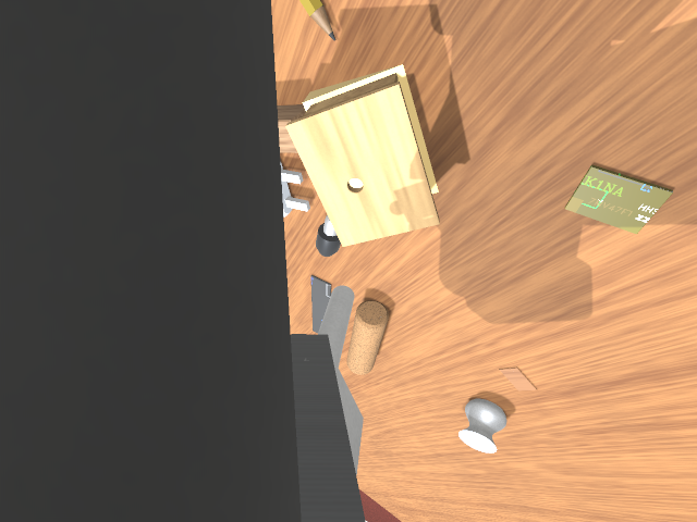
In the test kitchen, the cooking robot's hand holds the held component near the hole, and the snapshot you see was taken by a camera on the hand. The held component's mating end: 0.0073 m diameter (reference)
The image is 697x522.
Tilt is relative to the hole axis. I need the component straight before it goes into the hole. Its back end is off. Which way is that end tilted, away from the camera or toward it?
Toward the camera.
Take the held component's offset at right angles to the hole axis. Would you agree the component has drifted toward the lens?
Yes
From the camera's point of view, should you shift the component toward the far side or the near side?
The far side
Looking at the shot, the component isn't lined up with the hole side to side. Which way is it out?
Right
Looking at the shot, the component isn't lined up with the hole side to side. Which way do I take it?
Left
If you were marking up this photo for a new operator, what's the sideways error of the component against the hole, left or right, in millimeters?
Right, 6 mm
